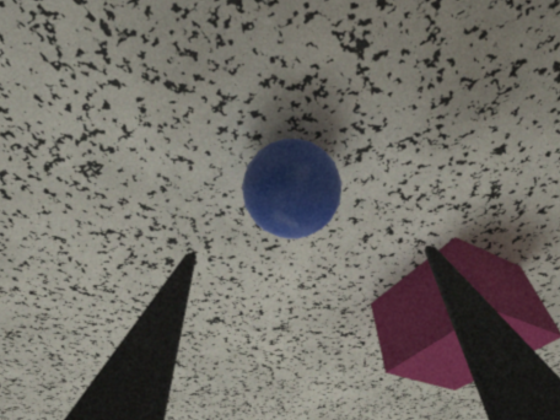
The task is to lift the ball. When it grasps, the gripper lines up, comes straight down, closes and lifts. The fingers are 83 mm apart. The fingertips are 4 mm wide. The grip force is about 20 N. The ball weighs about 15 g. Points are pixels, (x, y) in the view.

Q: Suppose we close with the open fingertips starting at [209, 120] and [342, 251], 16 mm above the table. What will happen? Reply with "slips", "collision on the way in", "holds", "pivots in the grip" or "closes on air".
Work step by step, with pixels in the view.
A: Way in: clear.
The fingers overlap it by 19 mm from their tips.
Width at the pads: 34 mm
Once gripped, the pads press on it about 20° from head-on.
Weight: about 15 g
Center of mass: [291, 188], 5 mm horizontally from the middle of where it's gripped
The pads can hold that.
Answer: holds
